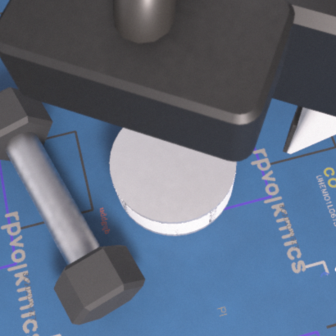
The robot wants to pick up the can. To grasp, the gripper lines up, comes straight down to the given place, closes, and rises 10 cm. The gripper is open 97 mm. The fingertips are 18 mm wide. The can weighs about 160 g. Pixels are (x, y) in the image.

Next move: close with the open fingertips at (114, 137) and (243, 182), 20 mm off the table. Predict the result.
It's held firmly, and lifts cleanly.
